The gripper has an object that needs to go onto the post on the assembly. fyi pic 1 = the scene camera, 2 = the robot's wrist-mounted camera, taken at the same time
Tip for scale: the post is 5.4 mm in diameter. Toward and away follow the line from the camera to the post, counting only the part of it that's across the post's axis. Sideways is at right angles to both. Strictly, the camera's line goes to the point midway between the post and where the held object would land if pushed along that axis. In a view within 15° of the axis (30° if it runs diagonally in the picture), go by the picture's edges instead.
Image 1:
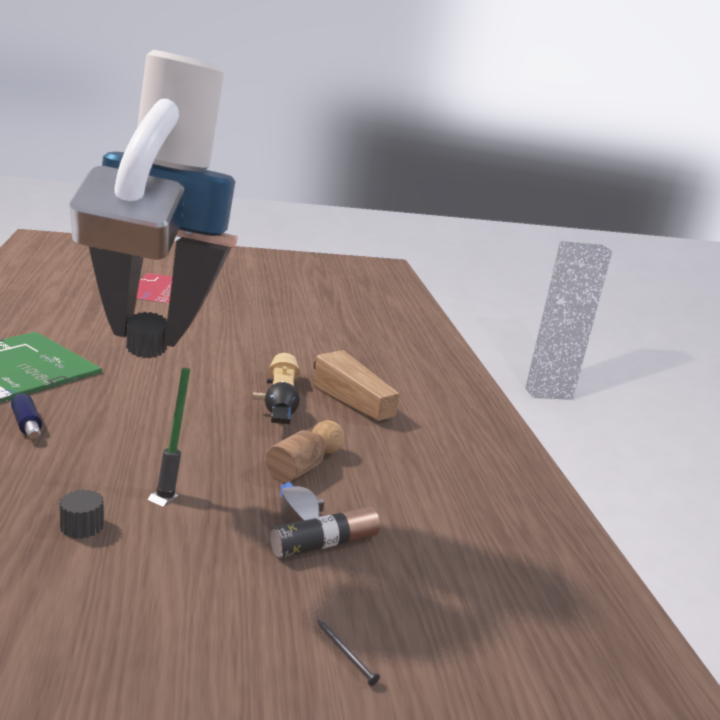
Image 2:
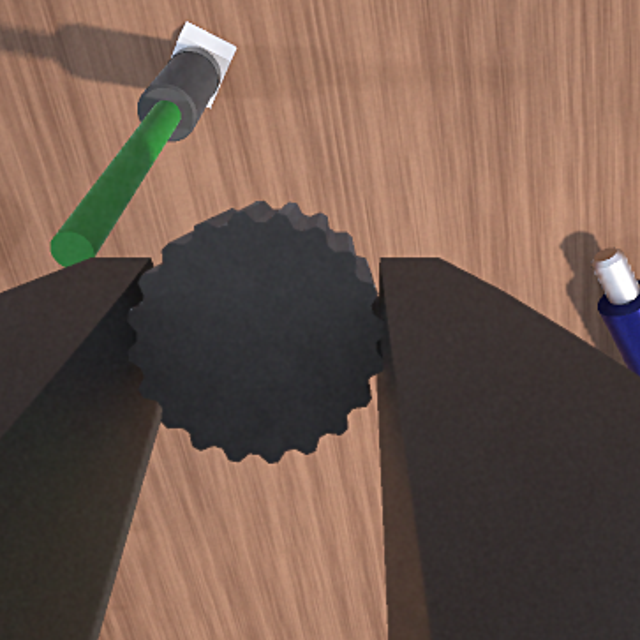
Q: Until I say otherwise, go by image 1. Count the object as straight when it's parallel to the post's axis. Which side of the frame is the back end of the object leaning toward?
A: Left

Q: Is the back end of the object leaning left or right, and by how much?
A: Left, 4°

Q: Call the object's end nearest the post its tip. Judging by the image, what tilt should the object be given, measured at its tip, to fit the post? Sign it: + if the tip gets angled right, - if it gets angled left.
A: -4°

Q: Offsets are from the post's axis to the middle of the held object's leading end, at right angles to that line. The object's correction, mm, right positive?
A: 24.9 mm

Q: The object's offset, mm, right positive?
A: -24.9 mm

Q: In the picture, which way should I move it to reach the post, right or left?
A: right

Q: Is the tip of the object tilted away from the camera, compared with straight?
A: Yes

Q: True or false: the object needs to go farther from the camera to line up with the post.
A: False

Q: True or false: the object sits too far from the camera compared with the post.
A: True
